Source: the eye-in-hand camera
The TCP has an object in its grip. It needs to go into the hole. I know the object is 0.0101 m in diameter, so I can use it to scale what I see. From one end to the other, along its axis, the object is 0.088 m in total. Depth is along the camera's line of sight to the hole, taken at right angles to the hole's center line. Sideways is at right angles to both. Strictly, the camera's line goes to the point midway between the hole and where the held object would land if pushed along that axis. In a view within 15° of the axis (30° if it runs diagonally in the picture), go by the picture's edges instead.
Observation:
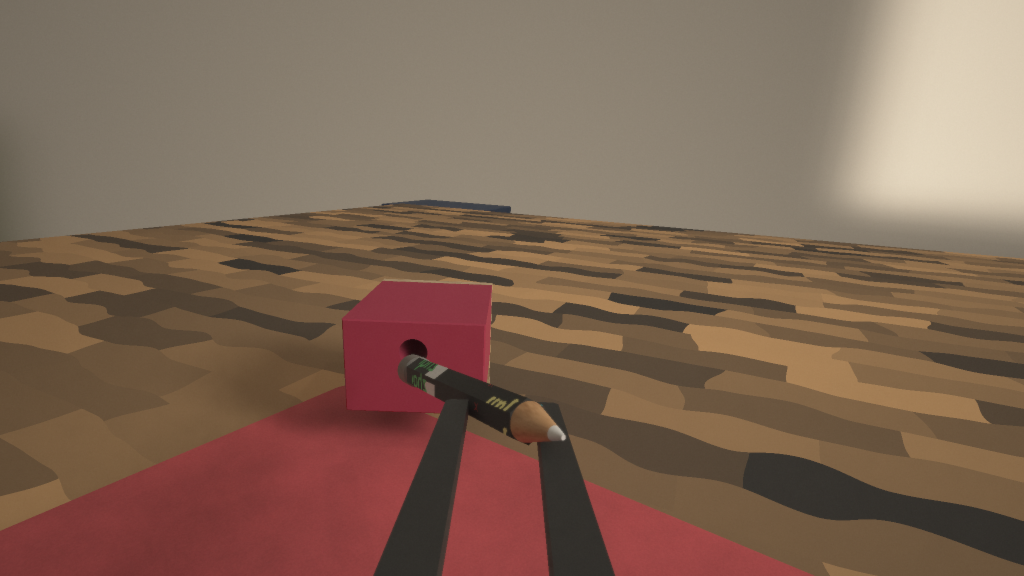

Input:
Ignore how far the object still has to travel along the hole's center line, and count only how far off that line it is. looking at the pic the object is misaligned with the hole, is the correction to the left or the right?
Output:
to the left
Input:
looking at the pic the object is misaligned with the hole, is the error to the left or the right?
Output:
to the right
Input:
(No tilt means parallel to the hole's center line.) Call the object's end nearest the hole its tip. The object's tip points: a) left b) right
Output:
a
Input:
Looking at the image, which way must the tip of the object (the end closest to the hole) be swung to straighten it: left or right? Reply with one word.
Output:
right
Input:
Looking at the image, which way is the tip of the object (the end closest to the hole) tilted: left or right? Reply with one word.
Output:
left
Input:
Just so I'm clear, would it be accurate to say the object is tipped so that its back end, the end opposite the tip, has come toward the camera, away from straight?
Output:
Yes
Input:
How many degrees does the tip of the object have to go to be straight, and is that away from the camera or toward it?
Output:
27°, toward the camera
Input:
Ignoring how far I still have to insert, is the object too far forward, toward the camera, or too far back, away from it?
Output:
It's too far forward.
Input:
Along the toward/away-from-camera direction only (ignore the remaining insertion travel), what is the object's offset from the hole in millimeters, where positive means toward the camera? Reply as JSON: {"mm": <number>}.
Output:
{"mm": 5.6}
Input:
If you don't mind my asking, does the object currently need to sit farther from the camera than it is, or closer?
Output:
farther
